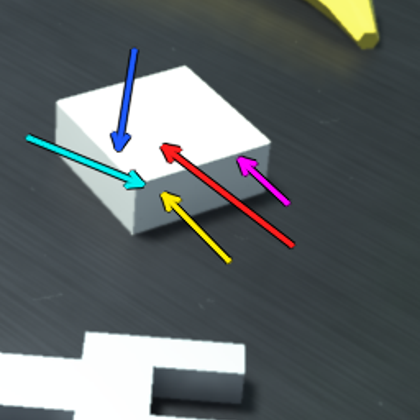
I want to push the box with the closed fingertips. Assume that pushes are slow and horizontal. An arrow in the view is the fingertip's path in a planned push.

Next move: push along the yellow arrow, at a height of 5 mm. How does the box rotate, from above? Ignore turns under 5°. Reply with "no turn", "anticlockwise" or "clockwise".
clockwise
